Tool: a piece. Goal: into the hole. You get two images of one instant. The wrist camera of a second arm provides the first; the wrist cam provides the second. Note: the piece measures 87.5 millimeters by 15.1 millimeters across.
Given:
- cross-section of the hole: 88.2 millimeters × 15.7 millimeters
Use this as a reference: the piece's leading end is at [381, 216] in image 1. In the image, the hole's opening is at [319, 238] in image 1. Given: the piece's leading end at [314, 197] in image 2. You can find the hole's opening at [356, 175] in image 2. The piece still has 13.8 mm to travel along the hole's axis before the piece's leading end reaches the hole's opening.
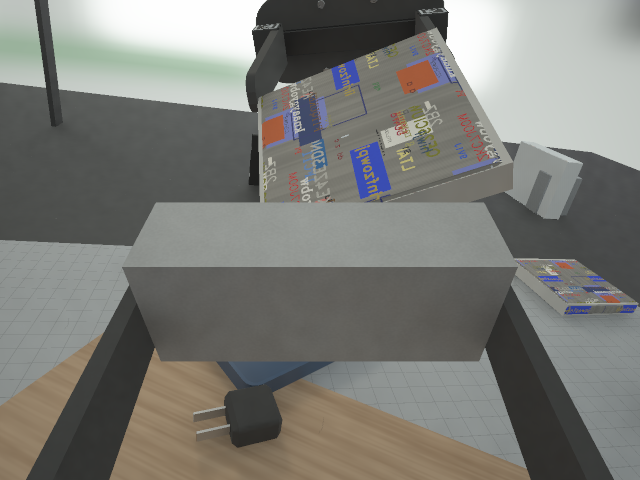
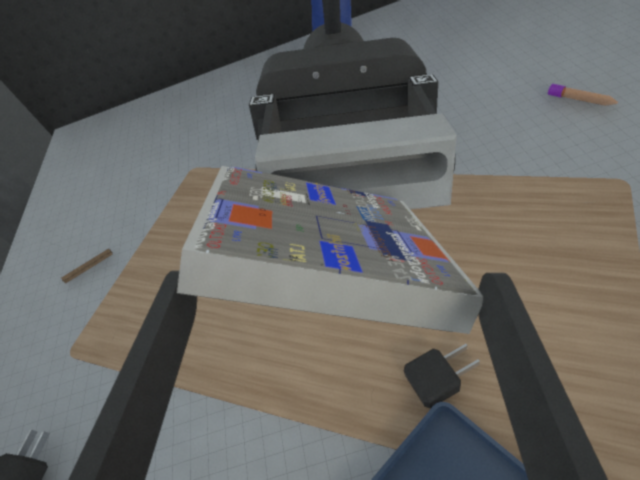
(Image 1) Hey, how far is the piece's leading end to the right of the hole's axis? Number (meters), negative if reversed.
0.0210
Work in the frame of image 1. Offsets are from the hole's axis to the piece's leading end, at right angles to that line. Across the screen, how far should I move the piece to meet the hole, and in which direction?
21.0 mm to the left
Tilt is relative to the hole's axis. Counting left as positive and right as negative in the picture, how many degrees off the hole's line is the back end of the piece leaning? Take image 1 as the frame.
4°
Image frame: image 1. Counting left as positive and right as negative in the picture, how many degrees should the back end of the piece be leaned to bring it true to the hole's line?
-4°
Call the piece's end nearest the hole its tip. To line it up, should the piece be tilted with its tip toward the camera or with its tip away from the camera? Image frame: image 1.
Tilt it 13° with its tip toward the camera.
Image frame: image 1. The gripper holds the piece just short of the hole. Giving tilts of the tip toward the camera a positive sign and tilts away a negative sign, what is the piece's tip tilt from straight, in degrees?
-13°
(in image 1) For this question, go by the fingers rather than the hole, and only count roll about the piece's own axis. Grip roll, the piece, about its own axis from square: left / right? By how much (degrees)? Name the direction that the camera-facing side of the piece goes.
left, 14°
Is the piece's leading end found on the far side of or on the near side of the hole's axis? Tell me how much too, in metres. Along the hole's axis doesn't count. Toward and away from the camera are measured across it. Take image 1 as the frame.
far side, 0.0042 m
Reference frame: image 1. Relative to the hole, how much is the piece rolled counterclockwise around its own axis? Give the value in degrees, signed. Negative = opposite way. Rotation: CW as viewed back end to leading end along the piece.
-20
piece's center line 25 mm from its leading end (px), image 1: [369, 166]
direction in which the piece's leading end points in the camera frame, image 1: [0.10, 0.79, -0.61]
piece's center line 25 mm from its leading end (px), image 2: [319, 216]
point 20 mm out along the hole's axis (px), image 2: [360, 197]
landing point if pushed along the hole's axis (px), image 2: [313, 183]
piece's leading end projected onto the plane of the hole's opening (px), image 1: [386, 242]
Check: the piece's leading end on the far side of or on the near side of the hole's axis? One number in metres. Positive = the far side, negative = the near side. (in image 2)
0.0018
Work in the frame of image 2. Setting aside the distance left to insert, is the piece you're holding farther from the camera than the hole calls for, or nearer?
Farther
